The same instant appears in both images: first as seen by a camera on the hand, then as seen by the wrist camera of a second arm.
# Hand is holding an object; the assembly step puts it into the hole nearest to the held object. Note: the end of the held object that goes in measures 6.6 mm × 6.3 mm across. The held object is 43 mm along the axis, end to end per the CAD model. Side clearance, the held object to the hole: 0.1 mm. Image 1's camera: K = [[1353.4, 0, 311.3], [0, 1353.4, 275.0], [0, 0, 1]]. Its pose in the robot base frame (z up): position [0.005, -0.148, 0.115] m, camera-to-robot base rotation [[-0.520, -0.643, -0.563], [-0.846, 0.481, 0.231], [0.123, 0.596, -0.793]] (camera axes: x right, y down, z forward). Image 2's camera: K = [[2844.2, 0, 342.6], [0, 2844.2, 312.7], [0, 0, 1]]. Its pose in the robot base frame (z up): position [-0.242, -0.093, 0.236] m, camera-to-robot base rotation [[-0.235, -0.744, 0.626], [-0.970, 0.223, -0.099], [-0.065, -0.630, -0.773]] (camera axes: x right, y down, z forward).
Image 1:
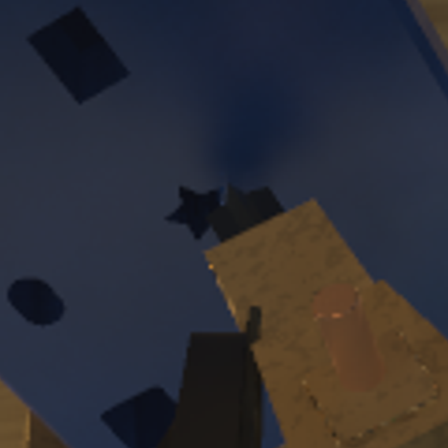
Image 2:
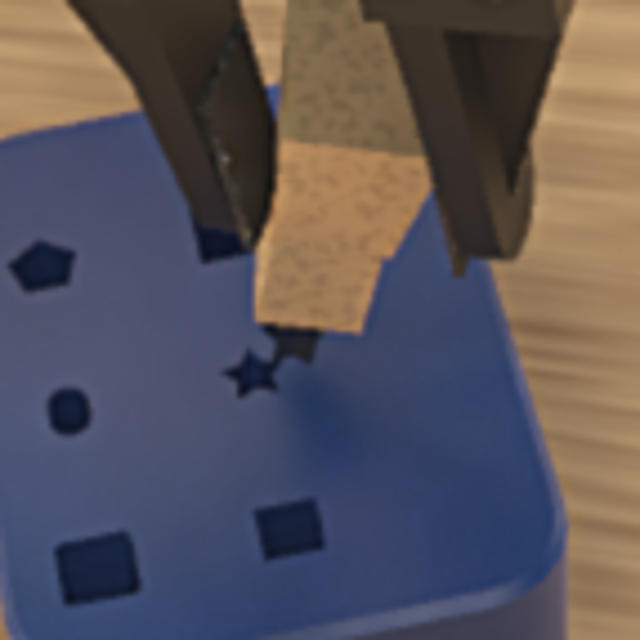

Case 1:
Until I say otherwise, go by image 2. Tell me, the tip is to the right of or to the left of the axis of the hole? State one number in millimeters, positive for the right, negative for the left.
4.4
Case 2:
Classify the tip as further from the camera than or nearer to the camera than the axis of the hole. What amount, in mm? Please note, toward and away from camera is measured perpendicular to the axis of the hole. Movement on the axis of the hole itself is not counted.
0.6 mm further
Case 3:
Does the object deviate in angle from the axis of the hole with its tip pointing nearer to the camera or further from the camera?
Further
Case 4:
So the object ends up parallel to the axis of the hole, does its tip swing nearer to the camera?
Yes
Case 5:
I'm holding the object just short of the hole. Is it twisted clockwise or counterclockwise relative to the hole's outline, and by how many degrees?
Clockwise, 12 degrees.
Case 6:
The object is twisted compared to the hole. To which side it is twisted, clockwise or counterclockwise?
Clockwise
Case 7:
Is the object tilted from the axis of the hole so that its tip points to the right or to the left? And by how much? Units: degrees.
13° left
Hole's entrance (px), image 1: (199, 211)
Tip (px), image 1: (240, 209)
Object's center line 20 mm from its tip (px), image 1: (316, 332)
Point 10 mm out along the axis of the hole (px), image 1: (206, 272)
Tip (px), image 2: (292, 342)
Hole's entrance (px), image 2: (253, 374)
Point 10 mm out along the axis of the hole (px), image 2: (244, 313)
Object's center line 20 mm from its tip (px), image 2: (324, 225)
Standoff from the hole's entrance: 3.6 mm
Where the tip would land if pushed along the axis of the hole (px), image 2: (295, 363)
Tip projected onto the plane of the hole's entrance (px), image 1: (237, 188)
